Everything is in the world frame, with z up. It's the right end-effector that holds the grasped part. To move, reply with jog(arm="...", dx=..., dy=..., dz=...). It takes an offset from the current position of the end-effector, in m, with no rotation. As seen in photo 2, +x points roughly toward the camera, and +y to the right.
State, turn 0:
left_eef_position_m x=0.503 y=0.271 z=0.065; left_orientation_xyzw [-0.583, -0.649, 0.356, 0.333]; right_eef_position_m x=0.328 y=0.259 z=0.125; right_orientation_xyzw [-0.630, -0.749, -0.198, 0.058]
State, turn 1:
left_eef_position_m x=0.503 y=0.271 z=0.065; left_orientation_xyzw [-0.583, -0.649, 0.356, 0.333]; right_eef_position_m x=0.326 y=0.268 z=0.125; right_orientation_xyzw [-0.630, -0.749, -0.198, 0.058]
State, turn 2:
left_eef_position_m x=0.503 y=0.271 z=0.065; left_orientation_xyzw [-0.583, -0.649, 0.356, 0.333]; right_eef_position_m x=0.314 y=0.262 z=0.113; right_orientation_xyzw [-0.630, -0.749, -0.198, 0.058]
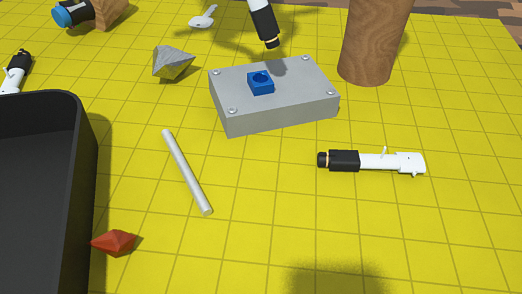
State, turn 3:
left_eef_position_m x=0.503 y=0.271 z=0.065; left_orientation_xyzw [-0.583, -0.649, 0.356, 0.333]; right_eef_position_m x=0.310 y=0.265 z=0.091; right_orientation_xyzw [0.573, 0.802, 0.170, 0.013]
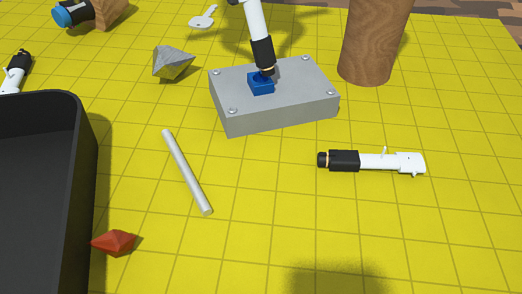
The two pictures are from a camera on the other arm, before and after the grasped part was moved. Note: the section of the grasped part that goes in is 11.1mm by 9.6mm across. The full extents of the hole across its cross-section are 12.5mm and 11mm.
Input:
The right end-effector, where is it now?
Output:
x=0.310 y=0.265 z=0.091
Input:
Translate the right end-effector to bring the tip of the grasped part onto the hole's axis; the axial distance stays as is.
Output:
jog(arm="right", dx=0.000, dy=-0.006, dz=0.000)
